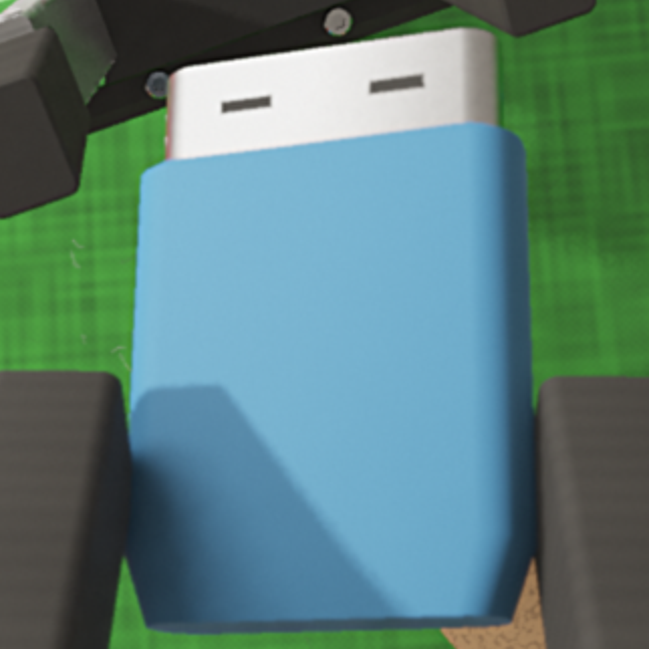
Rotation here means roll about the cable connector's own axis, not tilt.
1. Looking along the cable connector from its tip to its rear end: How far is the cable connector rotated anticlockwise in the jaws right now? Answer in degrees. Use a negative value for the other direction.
-16
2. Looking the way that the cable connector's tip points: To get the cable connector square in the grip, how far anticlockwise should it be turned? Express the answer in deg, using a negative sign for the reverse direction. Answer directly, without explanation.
-16
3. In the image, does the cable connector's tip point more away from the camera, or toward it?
Away
